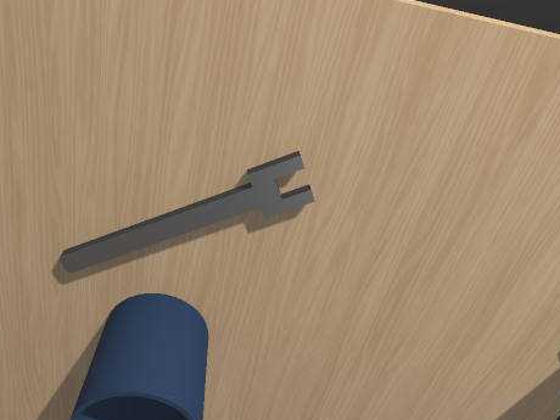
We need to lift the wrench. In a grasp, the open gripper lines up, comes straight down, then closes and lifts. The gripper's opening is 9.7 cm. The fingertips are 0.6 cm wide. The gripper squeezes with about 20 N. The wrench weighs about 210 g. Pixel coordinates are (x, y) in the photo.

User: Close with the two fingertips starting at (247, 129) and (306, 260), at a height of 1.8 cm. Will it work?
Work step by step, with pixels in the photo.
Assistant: Way in: clear.
Between the pads: nothing. They close 1.0 cm short of it.
Answer: No.
